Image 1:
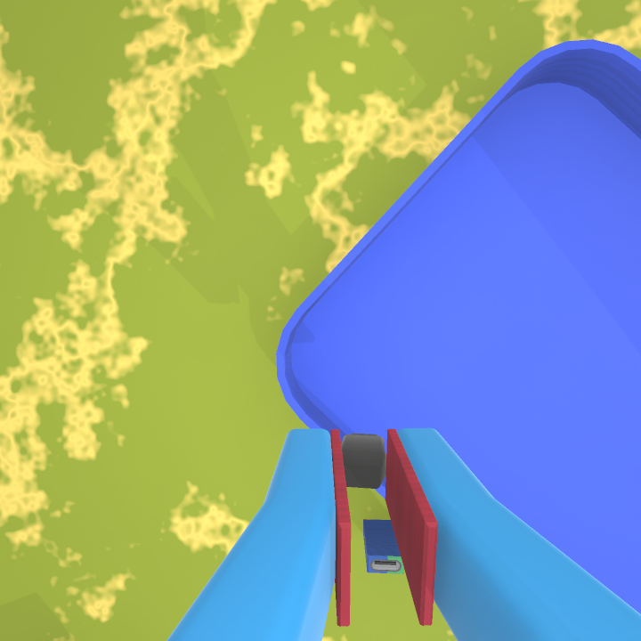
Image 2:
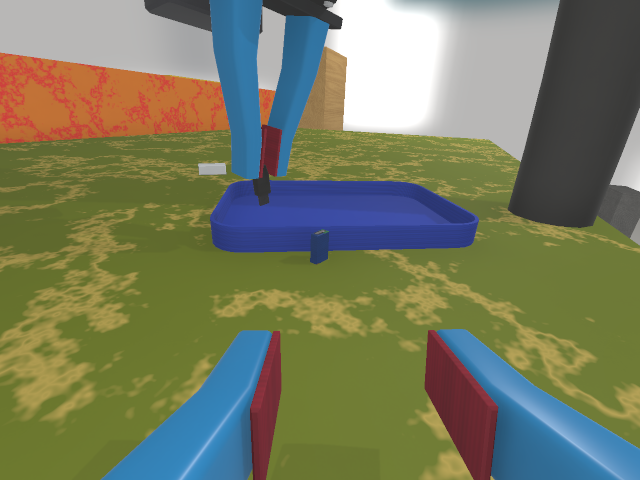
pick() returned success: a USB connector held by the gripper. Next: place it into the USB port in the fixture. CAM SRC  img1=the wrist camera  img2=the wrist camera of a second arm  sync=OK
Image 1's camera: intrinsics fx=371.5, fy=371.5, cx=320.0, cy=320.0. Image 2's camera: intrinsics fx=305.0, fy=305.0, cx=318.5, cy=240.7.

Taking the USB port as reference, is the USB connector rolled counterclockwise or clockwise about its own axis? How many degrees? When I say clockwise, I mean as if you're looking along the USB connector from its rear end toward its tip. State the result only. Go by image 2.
0 degrees

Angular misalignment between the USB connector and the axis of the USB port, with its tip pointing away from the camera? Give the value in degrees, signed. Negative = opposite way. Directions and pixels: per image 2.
2

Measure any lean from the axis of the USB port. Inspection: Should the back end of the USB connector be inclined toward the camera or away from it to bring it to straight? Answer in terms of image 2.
The back end should be inclined 2° away from the camera.

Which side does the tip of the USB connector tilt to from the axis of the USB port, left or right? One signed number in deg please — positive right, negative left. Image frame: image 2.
5

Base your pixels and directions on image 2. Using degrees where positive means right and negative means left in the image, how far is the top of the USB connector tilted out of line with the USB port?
-5°

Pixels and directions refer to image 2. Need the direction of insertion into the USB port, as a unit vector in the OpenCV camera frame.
[-0.03, 0.92, 0.39]

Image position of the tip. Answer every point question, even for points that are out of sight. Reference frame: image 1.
[364, 438]

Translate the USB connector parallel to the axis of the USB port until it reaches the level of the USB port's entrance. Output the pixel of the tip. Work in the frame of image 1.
[362, 425]

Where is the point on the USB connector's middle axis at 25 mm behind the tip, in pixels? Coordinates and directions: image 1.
[360, 475]

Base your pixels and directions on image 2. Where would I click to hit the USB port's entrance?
[320, 232]

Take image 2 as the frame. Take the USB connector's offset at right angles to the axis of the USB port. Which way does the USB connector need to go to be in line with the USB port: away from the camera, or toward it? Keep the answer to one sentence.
It needs to go toward the camera.

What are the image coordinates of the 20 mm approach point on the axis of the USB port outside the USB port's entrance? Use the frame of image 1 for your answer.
[395, 620]

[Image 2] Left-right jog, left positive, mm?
-35.9 mm

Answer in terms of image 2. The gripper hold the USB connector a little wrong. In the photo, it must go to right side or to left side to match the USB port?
Right side

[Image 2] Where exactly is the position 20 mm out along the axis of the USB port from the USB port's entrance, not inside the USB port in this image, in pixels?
[321, 201]

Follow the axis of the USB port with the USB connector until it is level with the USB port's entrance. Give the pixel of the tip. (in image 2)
[264, 218]

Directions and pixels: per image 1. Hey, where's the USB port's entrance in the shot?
[385, 565]

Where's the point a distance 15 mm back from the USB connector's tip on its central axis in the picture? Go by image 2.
[261, 182]

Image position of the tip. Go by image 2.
[264, 204]

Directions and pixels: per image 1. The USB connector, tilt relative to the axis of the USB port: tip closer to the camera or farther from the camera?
farther

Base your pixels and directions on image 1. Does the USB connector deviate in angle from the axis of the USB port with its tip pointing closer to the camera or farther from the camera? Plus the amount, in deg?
farther, 3 degrees

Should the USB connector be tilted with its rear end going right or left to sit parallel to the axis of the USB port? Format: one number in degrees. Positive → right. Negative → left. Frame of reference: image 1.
5

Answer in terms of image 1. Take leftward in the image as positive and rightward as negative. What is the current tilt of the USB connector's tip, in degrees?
-5°
